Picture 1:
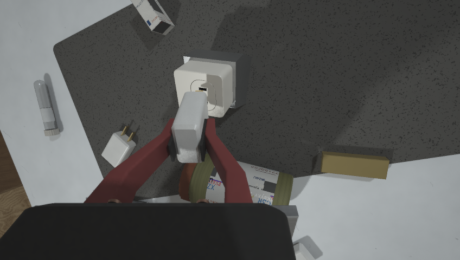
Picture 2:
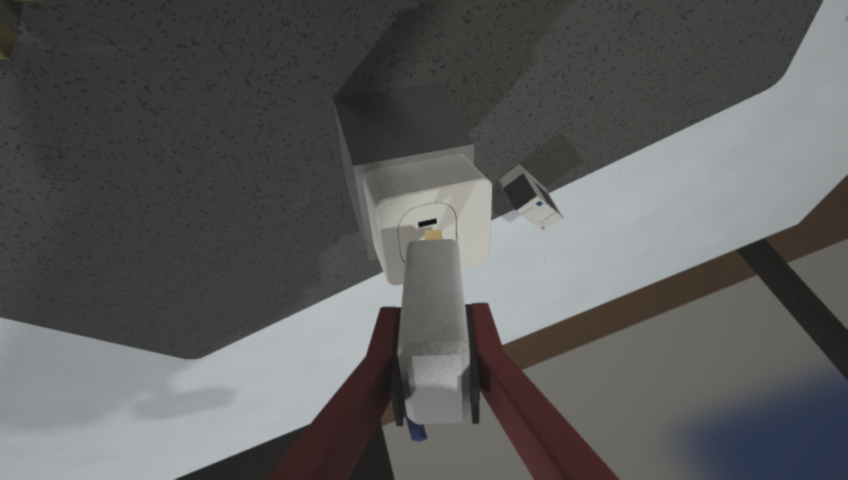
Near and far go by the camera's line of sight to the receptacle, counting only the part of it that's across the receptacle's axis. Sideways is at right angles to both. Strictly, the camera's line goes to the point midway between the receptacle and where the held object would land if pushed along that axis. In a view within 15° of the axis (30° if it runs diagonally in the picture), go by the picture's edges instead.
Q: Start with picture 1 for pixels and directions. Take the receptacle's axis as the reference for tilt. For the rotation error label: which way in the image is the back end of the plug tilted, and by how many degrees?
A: Right, 14°
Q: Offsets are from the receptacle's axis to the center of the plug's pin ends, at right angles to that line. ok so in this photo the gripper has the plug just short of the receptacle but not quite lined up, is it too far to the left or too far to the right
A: too far to the left
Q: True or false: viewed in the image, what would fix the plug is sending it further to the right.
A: True
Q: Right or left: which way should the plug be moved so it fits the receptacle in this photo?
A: right
